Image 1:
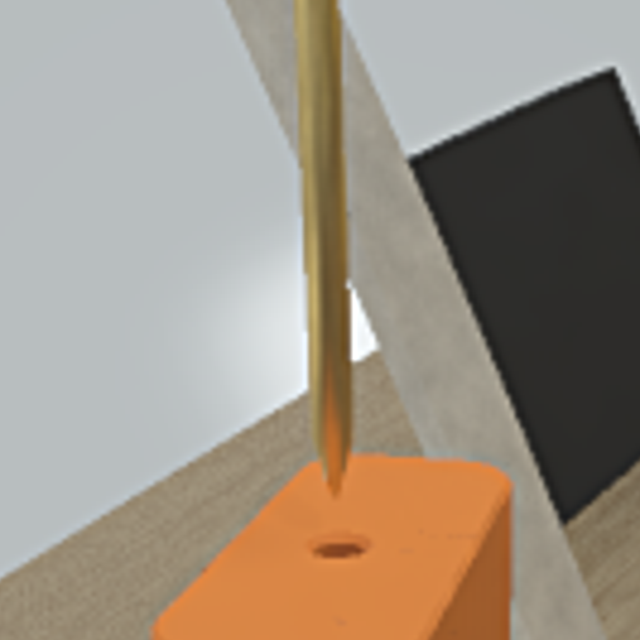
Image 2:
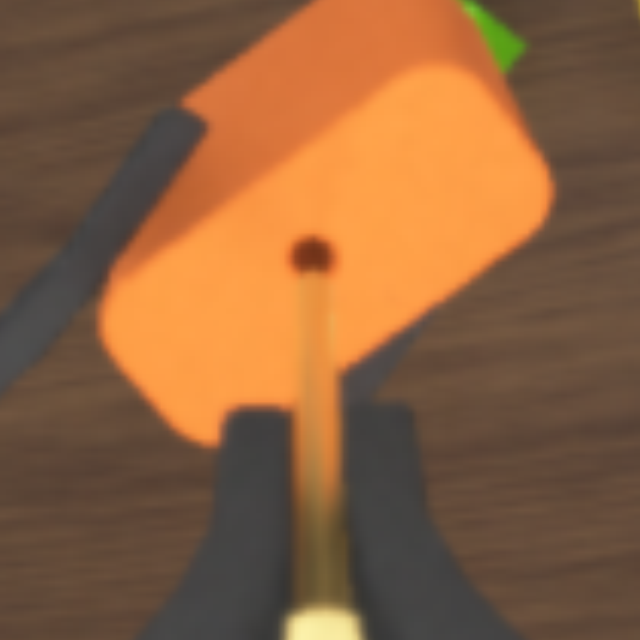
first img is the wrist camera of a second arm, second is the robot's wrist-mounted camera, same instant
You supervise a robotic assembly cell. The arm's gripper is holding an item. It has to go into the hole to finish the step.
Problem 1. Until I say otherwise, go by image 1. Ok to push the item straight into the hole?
Yes. It's lined up and straight, so push it straight in.
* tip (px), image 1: [335, 498]
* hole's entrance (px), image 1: [338, 544]
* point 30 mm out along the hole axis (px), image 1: [323, 156]
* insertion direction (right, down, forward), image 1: [0.04, 0.95, 0.30]
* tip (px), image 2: [312, 271]
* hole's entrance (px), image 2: [312, 259]
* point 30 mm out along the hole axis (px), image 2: [315, 385]
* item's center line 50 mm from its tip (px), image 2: [320, 525]
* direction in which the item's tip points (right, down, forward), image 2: [0.00, -0.22, 0.98]
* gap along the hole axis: 3.8 mm
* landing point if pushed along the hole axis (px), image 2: [311, 257]
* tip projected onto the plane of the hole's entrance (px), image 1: [337, 544]

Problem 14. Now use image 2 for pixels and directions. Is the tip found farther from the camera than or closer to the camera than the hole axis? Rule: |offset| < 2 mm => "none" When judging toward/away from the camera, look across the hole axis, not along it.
none
